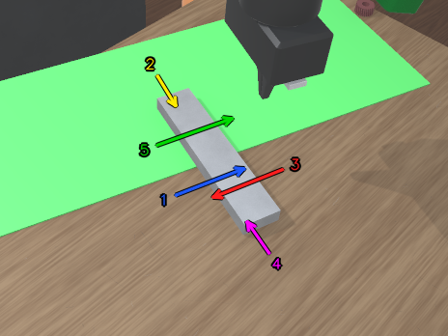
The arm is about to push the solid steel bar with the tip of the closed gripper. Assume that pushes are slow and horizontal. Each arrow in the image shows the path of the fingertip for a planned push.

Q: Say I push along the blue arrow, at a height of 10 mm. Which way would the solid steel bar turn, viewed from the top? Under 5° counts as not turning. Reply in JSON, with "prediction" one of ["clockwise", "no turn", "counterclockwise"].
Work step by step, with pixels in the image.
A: The push goes from (176, 195) to (243, 168).
In the image, it goes mostly right.
The center of mass is at (213, 155).
The push's line passes below the center of mass.
Pushing right, below the center of mass, turns it counterclockwise.
Answer: {"prediction": "counterclockwise"}
